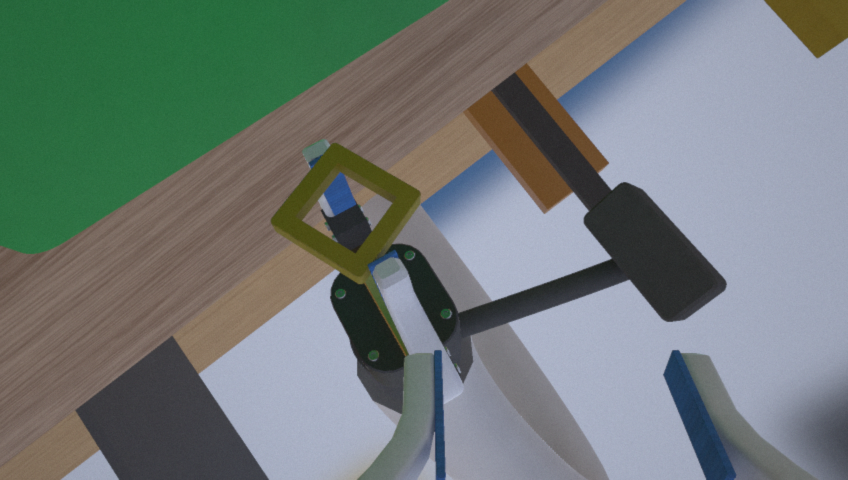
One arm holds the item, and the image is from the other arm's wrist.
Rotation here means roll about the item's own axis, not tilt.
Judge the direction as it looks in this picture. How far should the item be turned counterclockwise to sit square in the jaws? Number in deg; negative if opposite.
-28.3
